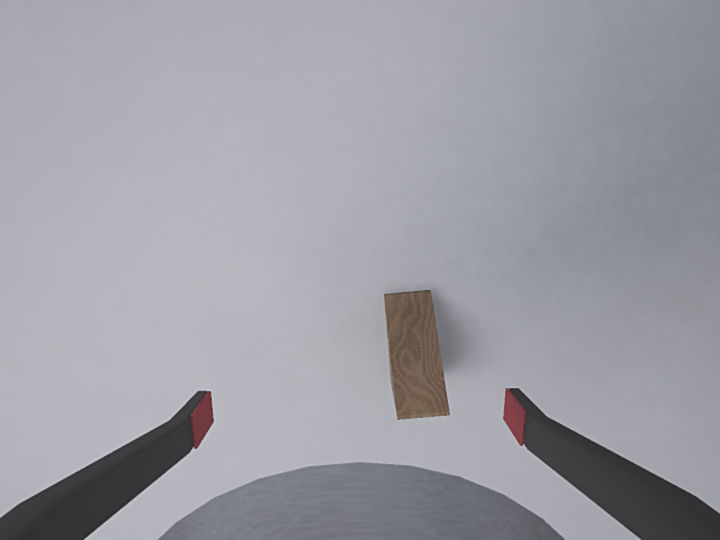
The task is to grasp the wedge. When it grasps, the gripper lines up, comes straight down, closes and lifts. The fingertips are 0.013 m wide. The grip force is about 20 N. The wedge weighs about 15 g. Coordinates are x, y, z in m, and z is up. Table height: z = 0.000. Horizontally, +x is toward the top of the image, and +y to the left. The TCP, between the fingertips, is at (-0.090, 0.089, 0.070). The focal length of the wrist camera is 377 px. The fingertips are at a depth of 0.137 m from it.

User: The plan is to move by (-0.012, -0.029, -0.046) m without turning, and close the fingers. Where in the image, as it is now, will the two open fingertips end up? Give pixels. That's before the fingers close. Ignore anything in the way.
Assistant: (309, 375) and (524, 373)

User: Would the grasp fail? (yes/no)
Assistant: no

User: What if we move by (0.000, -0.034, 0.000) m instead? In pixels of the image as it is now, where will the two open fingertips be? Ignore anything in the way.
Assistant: (306, 405) and (597, 403)
